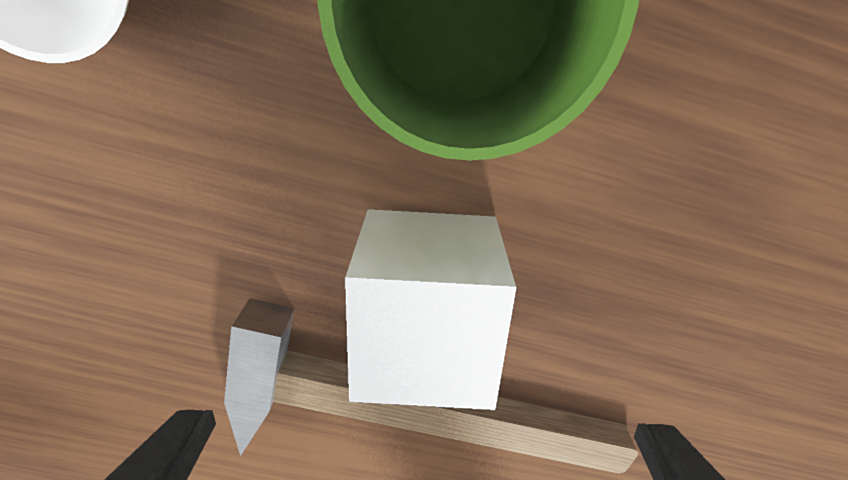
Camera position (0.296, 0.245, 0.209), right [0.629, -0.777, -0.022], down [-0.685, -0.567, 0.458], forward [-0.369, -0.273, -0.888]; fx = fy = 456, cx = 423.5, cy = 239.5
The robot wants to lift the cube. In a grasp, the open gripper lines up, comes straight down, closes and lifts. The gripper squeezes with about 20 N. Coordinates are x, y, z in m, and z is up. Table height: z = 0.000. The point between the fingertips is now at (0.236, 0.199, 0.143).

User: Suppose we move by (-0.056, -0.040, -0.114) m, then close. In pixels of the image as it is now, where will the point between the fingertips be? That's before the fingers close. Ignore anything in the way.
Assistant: (421, 331)

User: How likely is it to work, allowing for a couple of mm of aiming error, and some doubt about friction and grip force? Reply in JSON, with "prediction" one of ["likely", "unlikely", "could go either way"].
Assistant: {"prediction": "likely"}
